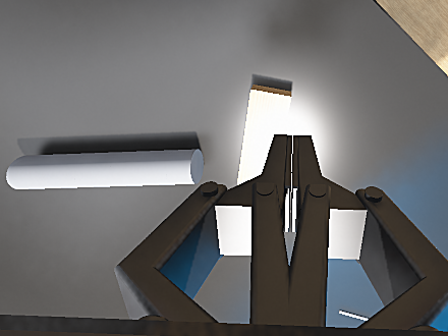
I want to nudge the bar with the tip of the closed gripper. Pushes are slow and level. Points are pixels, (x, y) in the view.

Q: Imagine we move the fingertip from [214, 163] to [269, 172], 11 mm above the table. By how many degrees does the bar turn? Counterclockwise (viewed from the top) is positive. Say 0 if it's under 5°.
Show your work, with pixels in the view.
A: In the view, it goes mostly right.
The center of mass is at [262, 143].
The push's line passes below the center of mass.
Pushing right, below the center of mass, turns it counterclockwise.
Answer: 33
